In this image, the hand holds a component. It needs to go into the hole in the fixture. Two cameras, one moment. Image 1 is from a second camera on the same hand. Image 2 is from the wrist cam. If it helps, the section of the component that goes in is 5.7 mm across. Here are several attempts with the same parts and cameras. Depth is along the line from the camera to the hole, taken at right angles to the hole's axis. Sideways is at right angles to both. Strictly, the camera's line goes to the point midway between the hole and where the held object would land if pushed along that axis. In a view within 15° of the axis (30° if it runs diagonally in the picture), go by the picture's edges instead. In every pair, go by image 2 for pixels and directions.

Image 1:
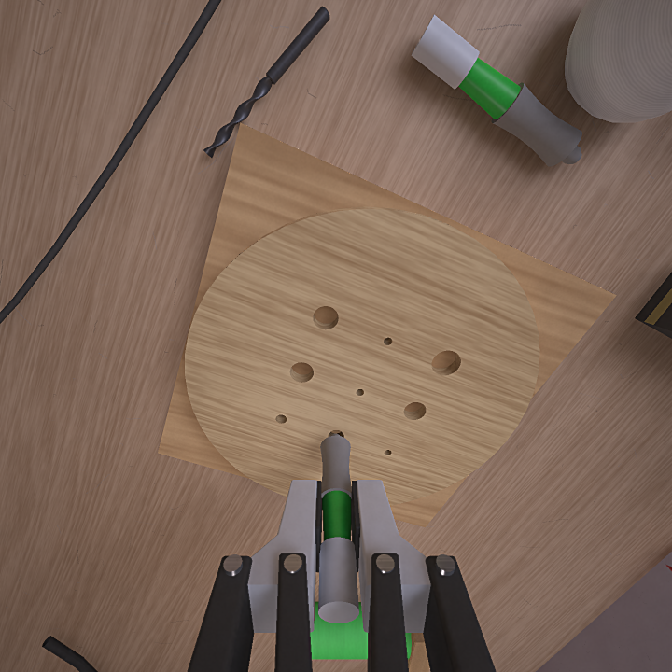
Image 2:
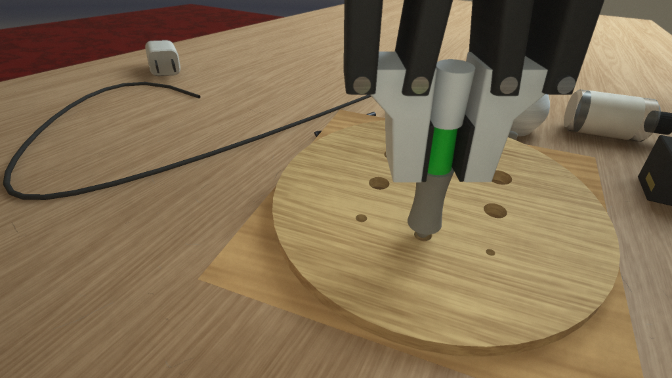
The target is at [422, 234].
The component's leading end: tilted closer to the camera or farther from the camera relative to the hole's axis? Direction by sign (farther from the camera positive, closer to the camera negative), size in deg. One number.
0

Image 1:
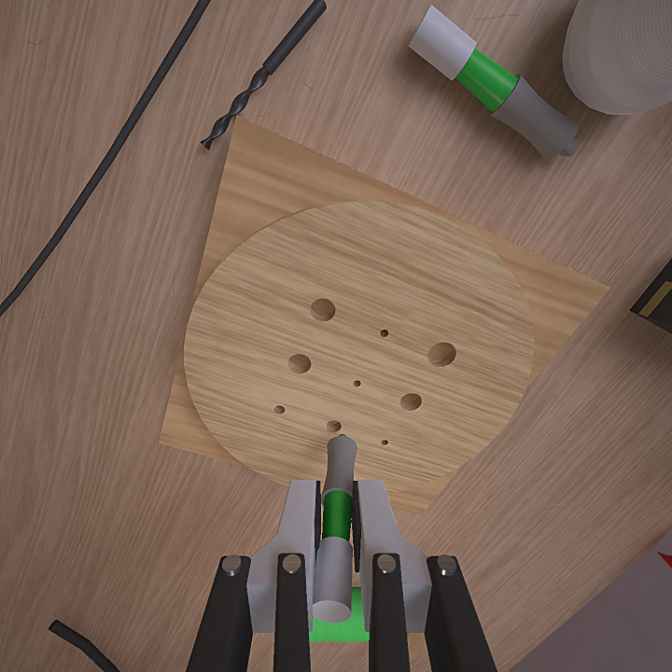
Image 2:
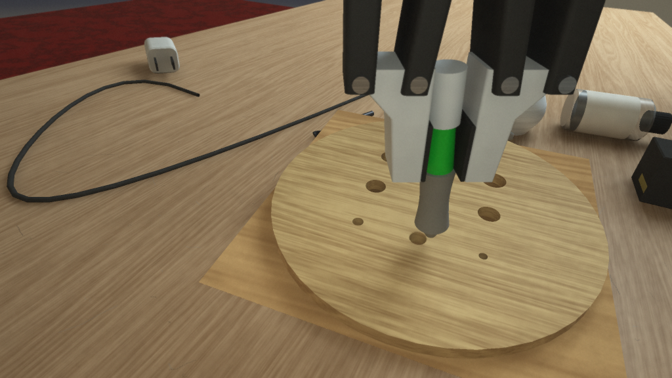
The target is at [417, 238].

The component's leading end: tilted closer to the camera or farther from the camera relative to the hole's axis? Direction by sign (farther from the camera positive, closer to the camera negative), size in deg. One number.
0

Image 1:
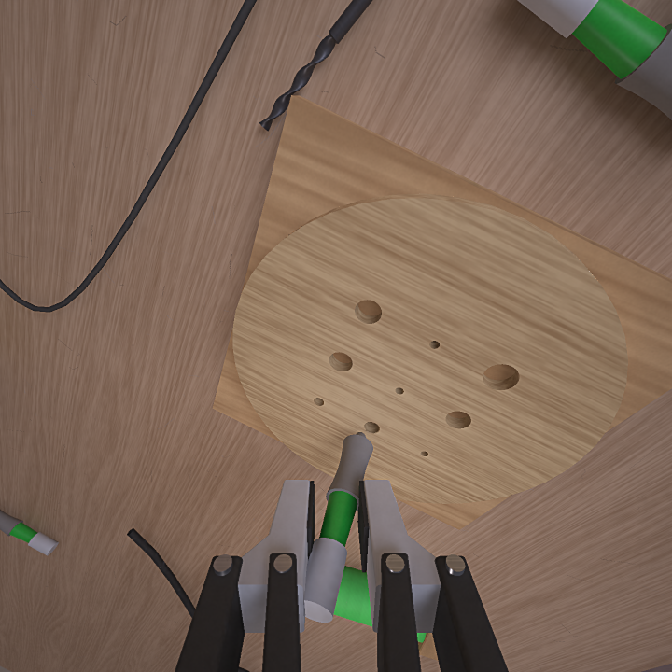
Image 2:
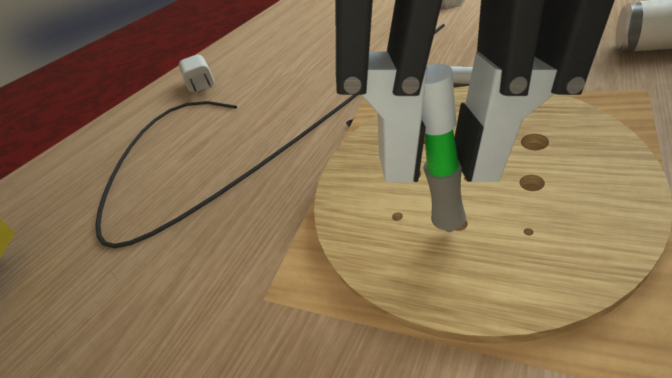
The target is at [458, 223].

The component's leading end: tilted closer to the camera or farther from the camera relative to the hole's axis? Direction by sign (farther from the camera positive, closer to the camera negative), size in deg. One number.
-3

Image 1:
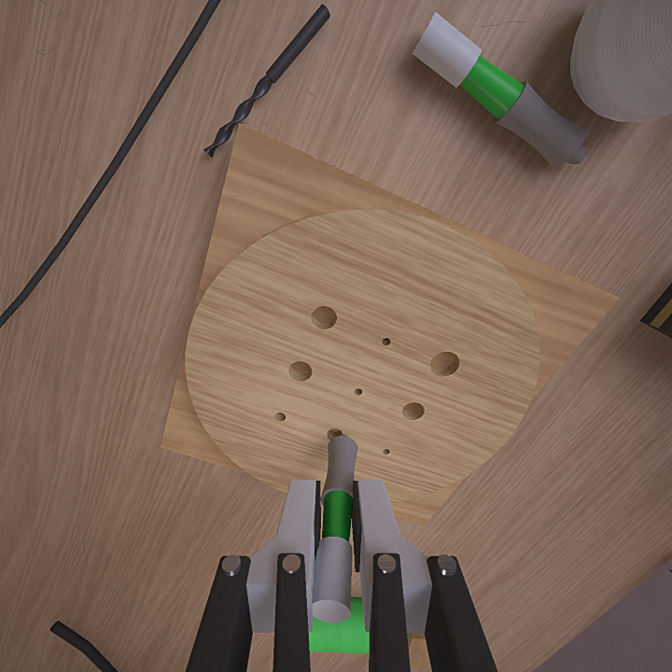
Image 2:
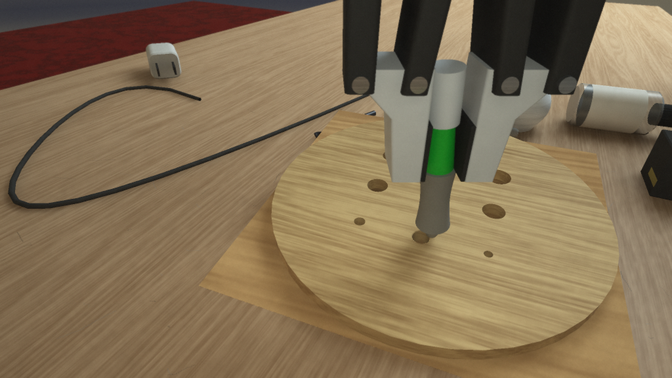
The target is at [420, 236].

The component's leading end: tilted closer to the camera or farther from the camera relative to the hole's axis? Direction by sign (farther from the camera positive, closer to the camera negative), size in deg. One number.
0

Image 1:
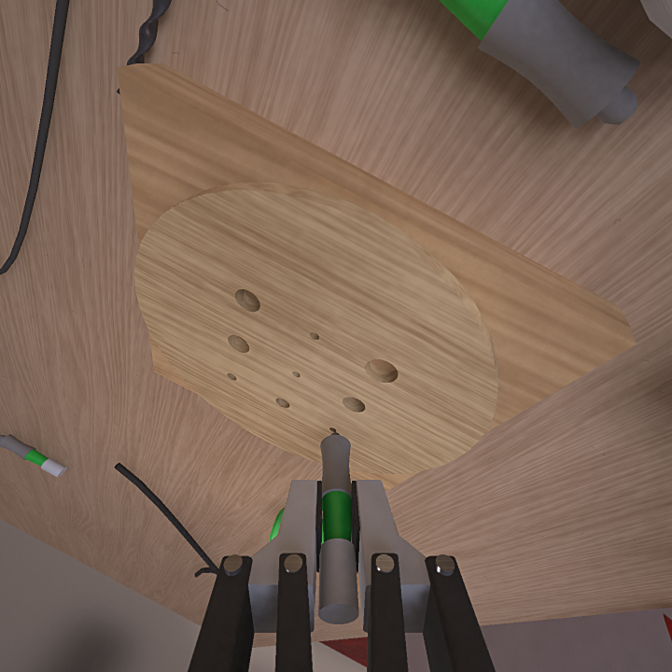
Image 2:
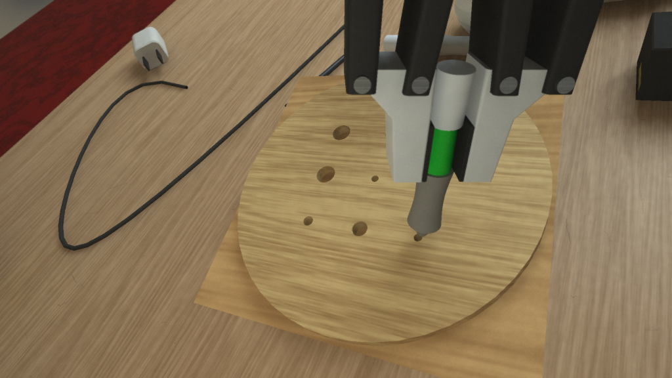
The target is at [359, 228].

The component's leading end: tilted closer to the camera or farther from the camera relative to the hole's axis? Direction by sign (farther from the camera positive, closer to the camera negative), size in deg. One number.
-10

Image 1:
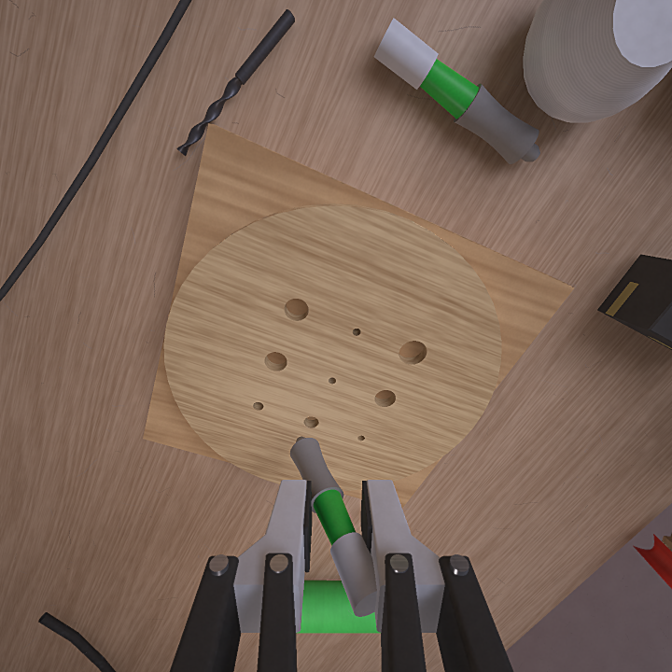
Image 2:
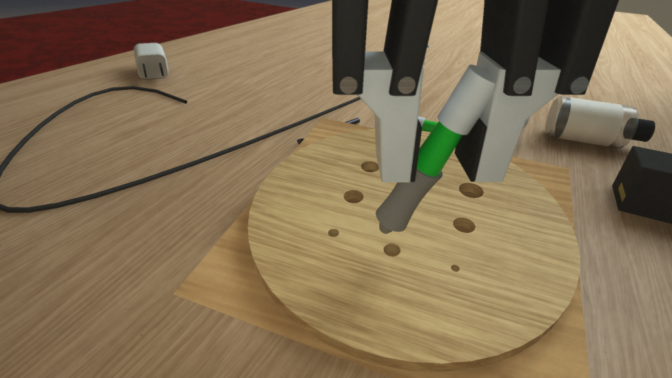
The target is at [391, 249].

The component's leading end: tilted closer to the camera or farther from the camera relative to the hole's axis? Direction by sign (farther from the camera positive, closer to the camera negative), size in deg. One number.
-5
